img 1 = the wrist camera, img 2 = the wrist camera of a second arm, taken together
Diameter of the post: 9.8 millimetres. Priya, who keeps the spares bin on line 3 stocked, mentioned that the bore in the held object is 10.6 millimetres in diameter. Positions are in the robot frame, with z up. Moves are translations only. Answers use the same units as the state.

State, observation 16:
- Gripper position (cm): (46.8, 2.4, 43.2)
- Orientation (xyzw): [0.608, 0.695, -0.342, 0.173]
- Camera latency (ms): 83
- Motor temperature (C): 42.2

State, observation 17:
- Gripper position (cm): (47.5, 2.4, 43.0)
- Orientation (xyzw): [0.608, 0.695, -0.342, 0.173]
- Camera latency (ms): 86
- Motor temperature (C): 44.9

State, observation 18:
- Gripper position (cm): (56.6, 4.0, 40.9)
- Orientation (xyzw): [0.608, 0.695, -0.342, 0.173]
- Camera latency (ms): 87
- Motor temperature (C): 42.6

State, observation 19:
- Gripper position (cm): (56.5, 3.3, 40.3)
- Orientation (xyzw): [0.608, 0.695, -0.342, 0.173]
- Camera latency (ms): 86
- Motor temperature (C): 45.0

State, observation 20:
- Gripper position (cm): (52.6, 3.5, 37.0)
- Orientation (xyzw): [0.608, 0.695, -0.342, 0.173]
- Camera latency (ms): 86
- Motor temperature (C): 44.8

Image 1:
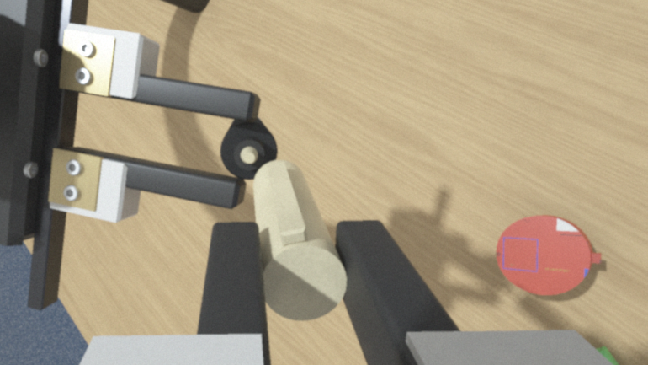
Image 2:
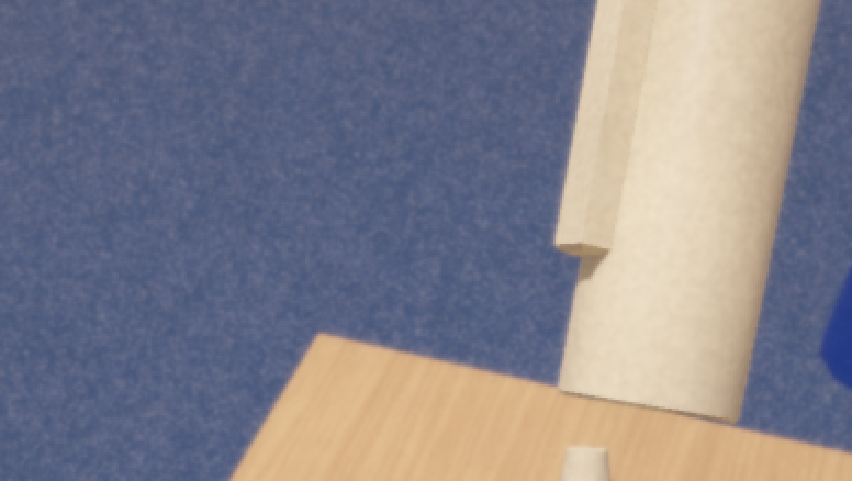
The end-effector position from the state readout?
(52.6, 3.5, 37.0)

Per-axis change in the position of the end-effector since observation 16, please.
(5.8, 1.1, -6.2)
